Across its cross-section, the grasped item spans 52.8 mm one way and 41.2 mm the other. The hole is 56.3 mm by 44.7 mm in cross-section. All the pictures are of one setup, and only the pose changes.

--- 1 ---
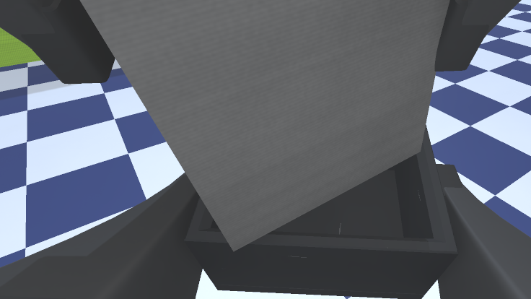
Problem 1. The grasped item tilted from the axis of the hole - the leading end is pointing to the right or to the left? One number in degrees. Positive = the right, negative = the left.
+7
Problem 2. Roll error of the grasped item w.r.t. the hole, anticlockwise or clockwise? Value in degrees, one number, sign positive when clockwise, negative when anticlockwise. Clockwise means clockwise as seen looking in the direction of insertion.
-33
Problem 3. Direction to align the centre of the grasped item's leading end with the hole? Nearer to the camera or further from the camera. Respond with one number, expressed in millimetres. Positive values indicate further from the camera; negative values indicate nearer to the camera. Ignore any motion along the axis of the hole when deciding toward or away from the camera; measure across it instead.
-0.5
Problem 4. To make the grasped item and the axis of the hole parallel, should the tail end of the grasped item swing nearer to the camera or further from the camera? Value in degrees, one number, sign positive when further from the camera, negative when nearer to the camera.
-3
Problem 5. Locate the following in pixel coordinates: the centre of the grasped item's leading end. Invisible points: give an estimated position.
(297, 151)
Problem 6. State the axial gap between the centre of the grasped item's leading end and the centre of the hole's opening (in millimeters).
4.1 mm

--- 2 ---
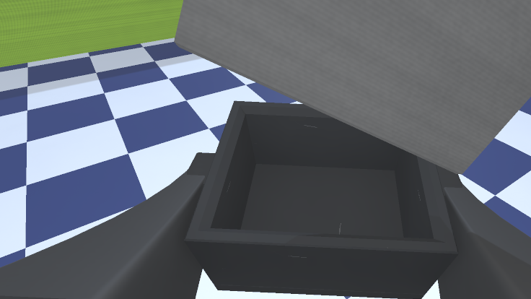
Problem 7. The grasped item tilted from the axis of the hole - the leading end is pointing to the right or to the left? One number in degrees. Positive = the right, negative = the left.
-25
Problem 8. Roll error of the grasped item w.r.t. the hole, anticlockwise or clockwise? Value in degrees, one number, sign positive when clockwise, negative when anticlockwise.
-2
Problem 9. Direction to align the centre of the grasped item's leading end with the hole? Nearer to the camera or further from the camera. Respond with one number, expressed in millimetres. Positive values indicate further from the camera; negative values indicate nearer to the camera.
+1.6
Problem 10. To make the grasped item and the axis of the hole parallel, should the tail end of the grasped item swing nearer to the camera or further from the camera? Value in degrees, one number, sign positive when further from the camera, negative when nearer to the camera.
-19
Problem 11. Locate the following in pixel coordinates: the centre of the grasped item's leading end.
(329, 82)
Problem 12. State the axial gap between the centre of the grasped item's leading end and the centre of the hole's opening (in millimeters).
27.6 mm
